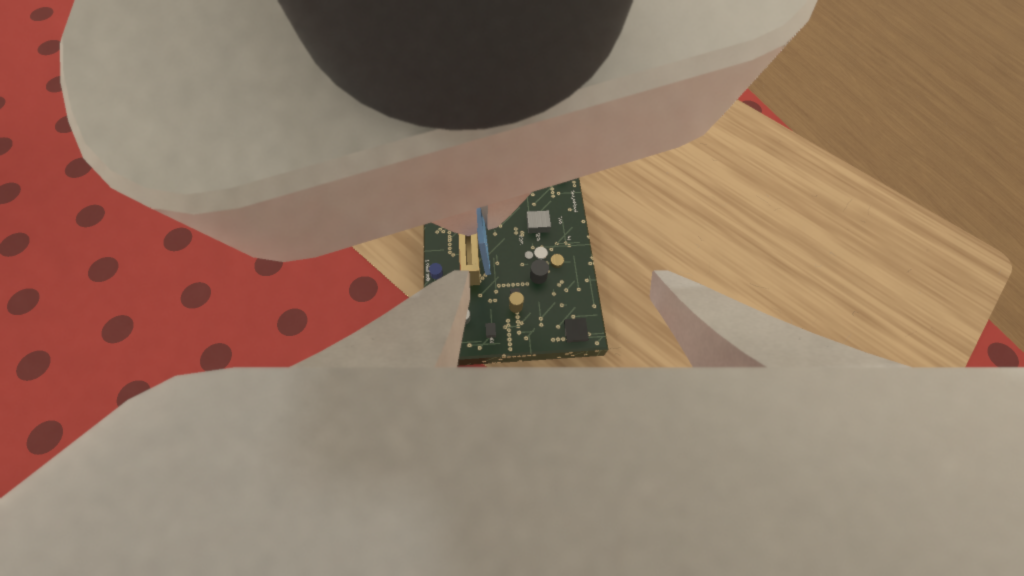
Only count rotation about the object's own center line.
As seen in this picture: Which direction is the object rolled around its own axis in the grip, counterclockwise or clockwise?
Clockwise

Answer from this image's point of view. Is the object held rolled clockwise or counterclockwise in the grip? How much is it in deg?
11.5° clockwise
